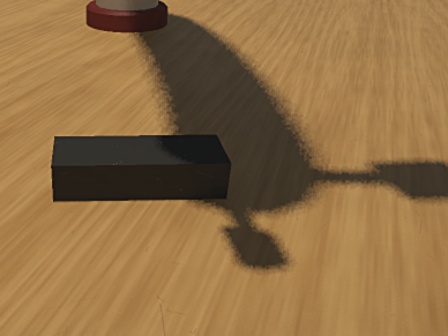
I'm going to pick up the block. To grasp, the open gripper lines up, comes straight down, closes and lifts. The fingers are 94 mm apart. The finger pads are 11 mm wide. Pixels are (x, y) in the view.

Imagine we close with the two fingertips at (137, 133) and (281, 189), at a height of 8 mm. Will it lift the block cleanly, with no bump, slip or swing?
No
